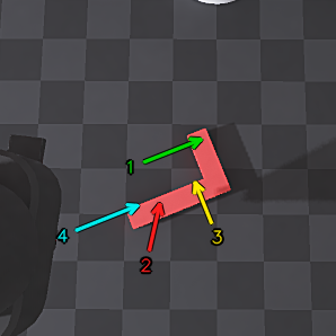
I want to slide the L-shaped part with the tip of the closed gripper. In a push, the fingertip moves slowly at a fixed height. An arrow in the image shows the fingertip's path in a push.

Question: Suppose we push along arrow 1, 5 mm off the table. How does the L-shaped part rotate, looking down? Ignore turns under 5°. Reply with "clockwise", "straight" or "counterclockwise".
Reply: clockwise
